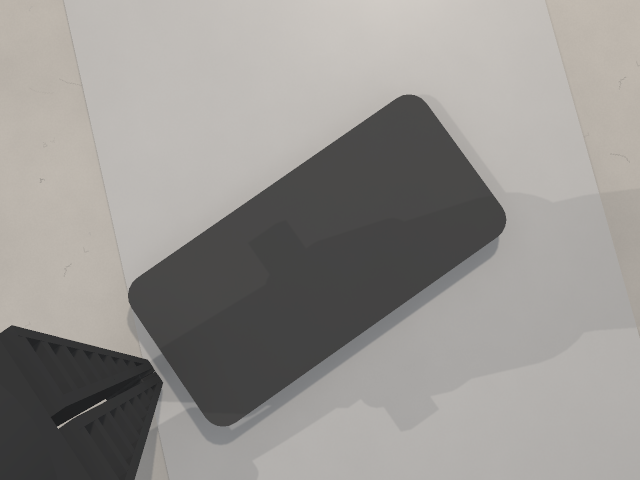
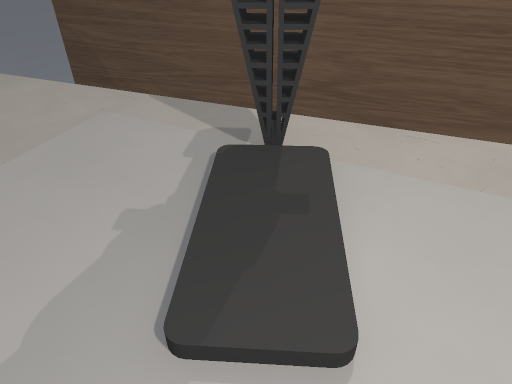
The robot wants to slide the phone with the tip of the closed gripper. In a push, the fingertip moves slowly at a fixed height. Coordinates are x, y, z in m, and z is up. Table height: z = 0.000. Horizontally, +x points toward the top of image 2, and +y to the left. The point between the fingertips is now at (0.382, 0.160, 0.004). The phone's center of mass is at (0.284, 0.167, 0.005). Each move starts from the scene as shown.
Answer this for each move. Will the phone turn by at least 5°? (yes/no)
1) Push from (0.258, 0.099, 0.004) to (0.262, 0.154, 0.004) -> yes
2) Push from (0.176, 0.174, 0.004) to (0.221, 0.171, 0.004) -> no
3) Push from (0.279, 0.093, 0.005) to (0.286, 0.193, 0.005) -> no
